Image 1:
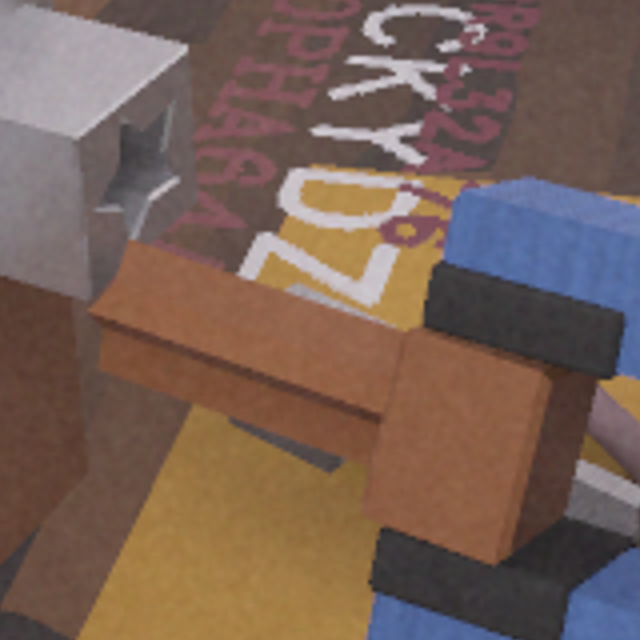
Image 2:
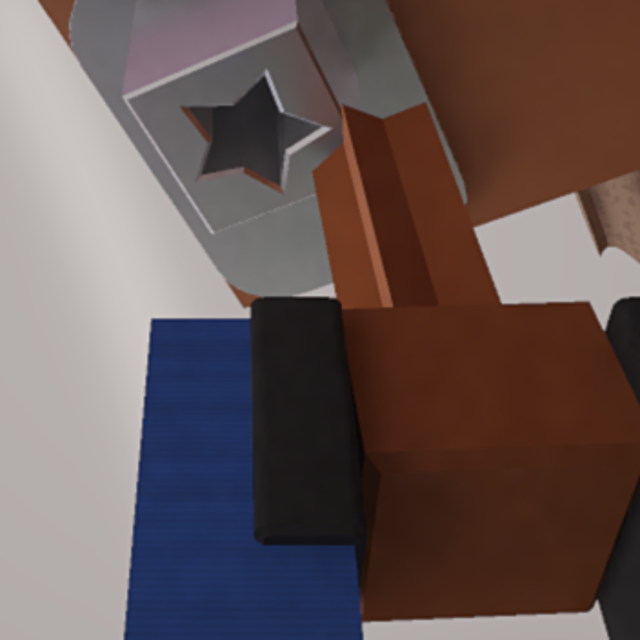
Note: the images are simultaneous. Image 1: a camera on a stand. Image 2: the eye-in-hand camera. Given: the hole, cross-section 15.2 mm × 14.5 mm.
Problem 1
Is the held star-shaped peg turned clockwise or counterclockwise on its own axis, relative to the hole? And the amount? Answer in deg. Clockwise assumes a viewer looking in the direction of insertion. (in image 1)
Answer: Clockwise, 26 deg
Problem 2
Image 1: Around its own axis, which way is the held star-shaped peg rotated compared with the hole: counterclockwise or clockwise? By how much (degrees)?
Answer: Clockwise, 26 deg
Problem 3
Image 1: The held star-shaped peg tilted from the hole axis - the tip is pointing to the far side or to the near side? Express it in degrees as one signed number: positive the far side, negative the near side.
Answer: -3
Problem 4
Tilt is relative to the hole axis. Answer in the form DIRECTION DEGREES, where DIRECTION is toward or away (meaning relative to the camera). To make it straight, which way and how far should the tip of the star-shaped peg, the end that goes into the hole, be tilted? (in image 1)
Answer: away 3
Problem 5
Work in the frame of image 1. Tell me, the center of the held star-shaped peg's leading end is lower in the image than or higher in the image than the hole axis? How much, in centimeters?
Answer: Lower, 1.39 cm
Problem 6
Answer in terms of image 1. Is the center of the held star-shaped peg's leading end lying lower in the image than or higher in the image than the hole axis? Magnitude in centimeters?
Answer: Lower, 1.39 cm
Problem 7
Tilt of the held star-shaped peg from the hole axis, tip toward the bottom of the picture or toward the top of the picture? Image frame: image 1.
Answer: Up
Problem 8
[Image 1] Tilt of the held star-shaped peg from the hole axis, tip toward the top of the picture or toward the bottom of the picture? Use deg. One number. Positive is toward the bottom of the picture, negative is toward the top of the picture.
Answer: -2
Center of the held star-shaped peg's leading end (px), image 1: (125, 301)
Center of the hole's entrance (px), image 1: (141, 171)
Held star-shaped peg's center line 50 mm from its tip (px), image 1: (542, 446)
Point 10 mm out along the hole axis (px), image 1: (219, 193)
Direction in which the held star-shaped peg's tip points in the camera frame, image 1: [-0.92, -0.24, 0.30]
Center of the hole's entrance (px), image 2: (251, 137)
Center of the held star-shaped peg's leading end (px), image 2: (379, 151)
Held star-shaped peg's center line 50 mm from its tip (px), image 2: (486, 527)
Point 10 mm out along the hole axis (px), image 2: (252, 192)
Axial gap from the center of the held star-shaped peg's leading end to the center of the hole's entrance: 0.16 cm
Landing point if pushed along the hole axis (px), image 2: (377, 143)
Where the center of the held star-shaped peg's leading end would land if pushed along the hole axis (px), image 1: (113, 297)
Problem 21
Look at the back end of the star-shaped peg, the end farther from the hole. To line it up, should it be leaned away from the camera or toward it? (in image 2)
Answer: Away
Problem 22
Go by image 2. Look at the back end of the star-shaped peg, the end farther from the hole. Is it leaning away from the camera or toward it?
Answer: Toward it
